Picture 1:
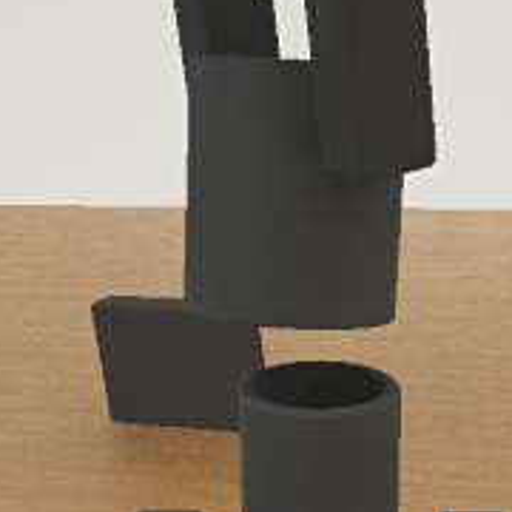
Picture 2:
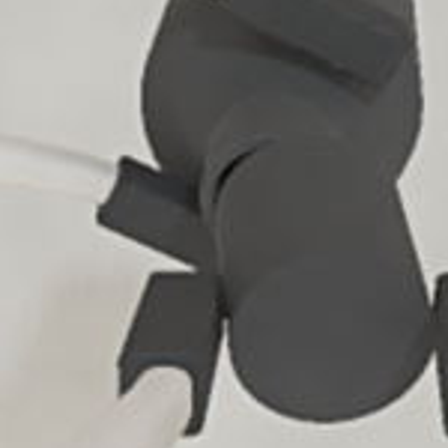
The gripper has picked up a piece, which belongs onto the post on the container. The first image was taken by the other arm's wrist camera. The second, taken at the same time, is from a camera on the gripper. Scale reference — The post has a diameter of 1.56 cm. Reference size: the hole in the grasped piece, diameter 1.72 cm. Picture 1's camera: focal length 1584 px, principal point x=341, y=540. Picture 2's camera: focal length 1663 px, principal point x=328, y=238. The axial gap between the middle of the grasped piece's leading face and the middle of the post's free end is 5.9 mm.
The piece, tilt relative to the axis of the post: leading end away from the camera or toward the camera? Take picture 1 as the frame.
toward
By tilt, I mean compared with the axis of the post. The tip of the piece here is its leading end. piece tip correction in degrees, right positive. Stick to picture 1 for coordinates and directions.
3
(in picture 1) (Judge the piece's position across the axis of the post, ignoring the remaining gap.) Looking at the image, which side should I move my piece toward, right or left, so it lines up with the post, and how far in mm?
Right, 2.9 mm
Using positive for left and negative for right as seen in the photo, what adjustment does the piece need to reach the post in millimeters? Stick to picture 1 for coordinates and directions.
-2.9 mm
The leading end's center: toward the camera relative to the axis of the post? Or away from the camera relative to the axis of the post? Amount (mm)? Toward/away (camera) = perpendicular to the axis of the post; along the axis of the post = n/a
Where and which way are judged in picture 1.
away, 3.7 mm
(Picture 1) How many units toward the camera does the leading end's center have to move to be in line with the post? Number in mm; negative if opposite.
3.7
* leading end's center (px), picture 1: x=289, y=315
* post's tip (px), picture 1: x=319, y=385
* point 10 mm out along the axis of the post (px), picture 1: x=319, y=284
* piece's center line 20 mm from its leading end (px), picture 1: x=298, y=100
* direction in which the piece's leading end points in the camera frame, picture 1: [-0.05, 0.96, 0.26]
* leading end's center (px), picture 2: x=308, y=215
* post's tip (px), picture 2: x=269, y=201
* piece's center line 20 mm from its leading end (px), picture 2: x=329, y=320
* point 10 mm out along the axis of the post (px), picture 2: x=264, y=238
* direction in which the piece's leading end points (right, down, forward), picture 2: [-0.11, -0.53, 0.84]
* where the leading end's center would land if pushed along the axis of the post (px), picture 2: x=310, y=194
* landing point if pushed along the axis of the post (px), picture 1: x=289, y=373
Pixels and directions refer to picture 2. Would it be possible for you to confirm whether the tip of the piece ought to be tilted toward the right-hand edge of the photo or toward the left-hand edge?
It ought to be tilted toward the right-hand edge.
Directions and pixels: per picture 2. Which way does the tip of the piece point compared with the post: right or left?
Left
